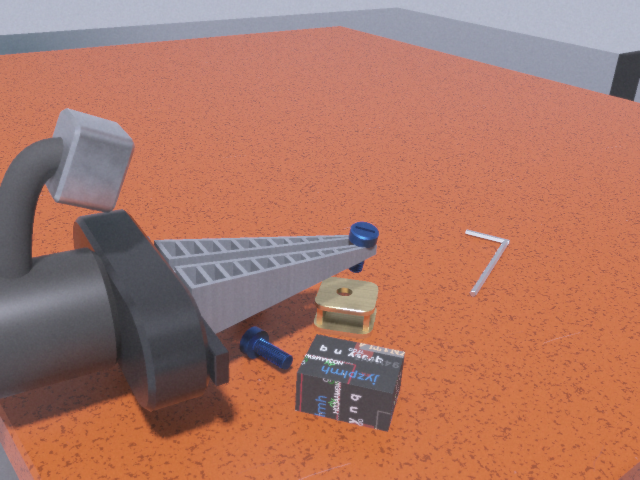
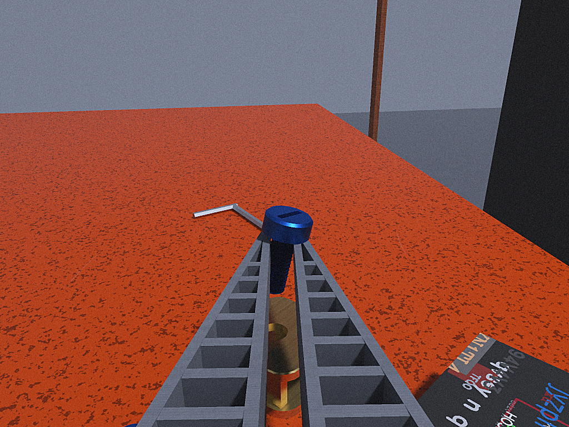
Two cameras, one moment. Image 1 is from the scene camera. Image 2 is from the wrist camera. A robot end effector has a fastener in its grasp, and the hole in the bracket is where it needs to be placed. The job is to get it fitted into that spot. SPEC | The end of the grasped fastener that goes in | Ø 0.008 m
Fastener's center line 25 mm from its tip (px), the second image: (288, 219)
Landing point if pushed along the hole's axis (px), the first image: (353, 289)
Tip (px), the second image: (272, 288)
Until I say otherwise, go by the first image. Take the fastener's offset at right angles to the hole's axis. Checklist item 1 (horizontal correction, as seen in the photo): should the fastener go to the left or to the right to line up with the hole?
Left
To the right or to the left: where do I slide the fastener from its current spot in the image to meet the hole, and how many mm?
To the left, 5 mm
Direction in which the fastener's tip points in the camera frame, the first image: [-0.17, 0.78, 0.60]
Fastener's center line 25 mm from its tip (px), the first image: (364, 232)
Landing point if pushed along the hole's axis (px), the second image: (273, 320)
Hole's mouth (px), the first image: (344, 291)
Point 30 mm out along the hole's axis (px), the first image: (348, 242)
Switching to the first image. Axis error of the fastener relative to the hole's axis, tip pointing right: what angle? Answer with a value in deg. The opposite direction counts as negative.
-8
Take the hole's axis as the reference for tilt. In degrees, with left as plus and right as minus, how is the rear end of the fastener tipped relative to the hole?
-8°
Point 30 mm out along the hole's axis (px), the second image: (272, 250)
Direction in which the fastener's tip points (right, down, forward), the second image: [-0.21, 0.91, 0.37]
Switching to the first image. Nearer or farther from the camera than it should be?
farther
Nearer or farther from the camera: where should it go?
nearer
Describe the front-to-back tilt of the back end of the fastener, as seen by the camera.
Leaning toward the camera
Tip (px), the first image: (355, 268)
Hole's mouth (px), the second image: (274, 331)
